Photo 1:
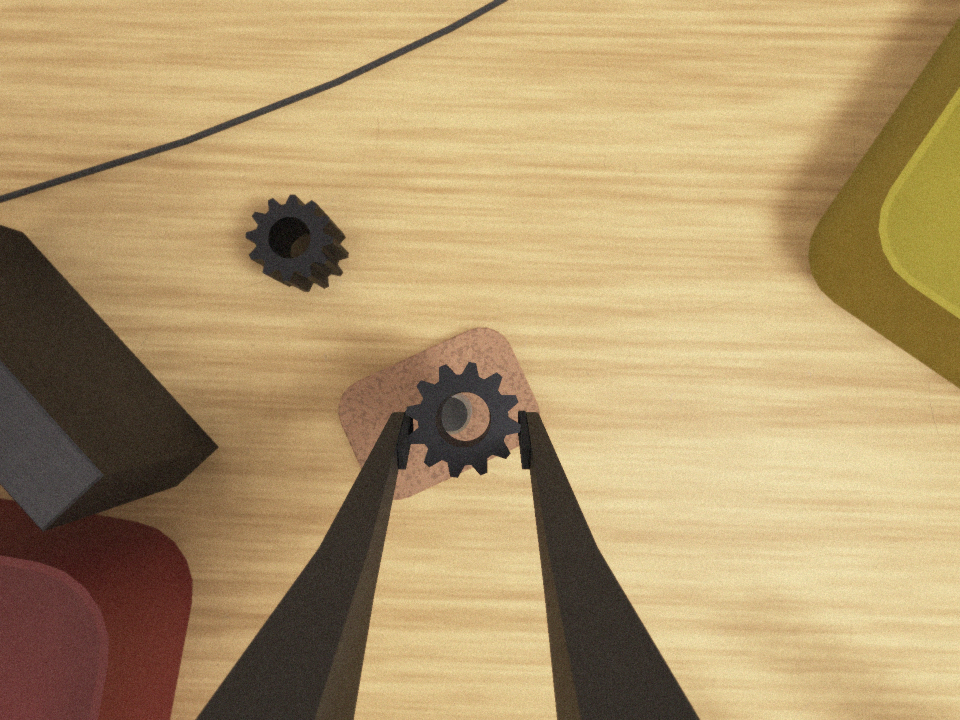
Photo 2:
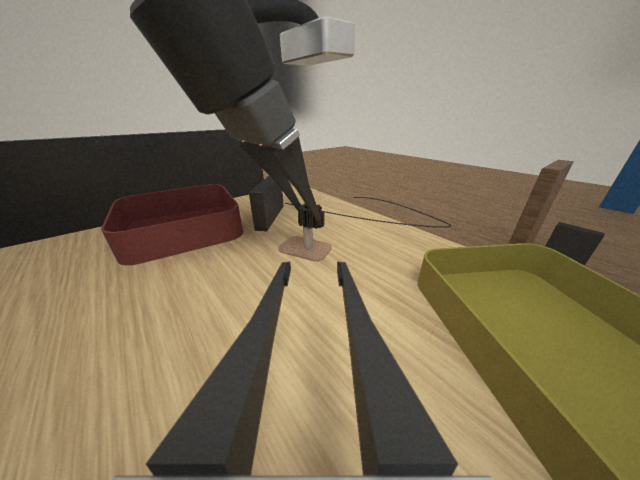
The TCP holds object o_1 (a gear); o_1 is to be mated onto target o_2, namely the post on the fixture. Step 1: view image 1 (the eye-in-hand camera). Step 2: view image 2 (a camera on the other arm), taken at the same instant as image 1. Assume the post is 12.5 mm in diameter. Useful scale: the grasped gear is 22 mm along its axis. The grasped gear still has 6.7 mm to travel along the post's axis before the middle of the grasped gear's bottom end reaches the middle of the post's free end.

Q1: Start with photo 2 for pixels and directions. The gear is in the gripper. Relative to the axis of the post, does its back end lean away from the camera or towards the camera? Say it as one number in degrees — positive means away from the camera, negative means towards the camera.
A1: 1
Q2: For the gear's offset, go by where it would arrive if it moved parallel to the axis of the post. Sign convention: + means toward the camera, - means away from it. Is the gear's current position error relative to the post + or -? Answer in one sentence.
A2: The error is +.
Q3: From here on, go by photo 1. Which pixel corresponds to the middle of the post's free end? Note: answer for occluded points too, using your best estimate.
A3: [450, 414]
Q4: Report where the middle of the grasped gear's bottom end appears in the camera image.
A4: [465, 416]
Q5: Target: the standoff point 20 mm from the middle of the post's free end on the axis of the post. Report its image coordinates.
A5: [446, 418]
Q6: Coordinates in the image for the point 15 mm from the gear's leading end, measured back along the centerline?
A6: [464, 418]
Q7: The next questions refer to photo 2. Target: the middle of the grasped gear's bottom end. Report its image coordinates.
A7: [309, 223]
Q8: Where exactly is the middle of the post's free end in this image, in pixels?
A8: [307, 226]
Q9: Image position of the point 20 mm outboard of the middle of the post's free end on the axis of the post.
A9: [307, 212]
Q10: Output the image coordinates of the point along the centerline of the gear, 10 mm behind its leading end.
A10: [309, 215]
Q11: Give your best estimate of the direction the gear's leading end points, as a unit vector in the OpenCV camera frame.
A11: [-0.02, 0.88, 0.47]
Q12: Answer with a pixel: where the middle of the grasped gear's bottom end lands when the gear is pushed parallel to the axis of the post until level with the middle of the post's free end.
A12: [310, 227]
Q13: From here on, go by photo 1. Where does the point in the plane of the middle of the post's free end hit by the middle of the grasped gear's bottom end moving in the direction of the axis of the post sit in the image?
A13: [466, 415]
